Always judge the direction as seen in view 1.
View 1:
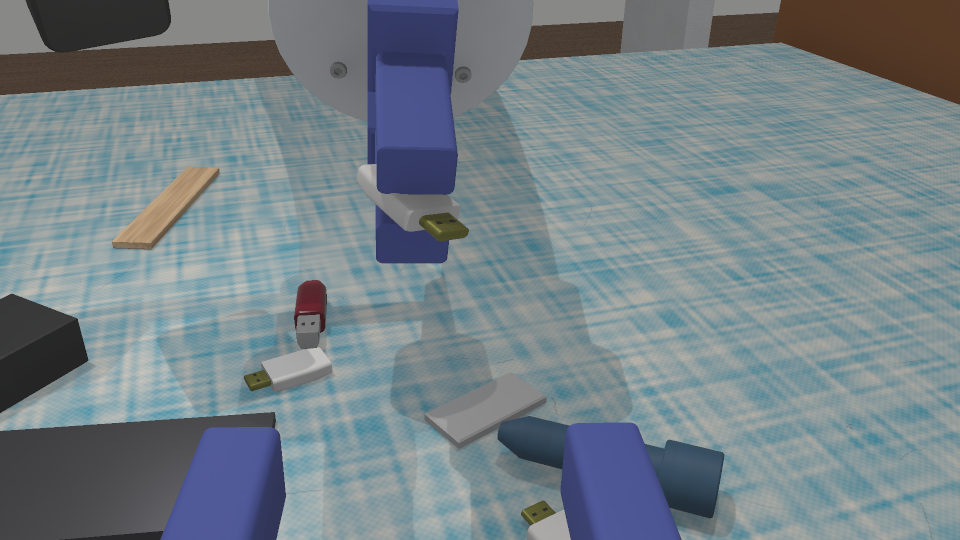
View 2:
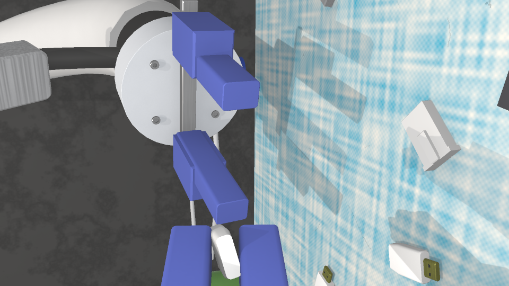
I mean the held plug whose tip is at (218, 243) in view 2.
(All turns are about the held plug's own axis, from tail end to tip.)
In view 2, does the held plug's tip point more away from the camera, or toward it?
Away
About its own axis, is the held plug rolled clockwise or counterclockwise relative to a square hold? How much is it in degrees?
Clockwise, 16.9°
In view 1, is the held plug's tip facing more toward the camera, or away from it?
Toward
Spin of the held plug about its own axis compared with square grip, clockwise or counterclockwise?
Clockwise
